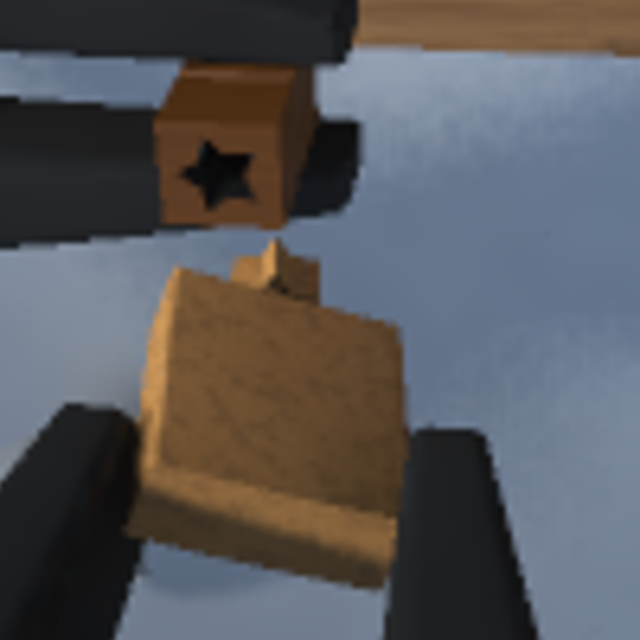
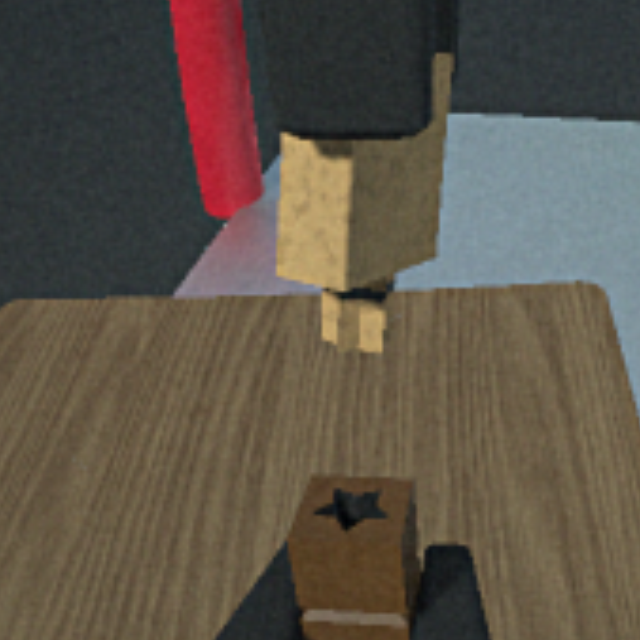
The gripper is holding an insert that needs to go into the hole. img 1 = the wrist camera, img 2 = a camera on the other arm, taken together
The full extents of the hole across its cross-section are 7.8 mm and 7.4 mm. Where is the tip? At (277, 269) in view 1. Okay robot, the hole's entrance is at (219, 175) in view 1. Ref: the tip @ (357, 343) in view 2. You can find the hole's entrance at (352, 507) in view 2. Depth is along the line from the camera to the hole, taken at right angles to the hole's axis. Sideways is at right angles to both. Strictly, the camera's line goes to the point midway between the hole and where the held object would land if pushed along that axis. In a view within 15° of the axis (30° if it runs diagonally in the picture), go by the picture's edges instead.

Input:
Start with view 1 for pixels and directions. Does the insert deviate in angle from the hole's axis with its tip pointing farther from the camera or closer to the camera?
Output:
closer
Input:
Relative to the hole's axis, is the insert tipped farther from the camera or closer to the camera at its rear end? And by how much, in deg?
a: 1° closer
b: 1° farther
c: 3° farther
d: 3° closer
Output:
c
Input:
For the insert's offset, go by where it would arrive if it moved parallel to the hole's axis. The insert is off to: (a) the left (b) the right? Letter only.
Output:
b
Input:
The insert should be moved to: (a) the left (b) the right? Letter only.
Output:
a
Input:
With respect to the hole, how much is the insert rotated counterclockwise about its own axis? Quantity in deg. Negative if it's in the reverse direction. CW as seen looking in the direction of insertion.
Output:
-21
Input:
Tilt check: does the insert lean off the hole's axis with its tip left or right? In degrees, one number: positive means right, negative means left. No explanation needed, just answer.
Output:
-9
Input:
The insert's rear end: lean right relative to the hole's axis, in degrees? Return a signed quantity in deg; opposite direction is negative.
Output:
9
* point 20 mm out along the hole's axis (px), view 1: (169, 303)
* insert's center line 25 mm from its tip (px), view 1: (270, 499)
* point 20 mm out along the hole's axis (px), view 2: (334, 317)
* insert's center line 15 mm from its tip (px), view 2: (365, 188)
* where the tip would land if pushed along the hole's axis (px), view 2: (367, 466)
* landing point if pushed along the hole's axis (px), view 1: (302, 182)
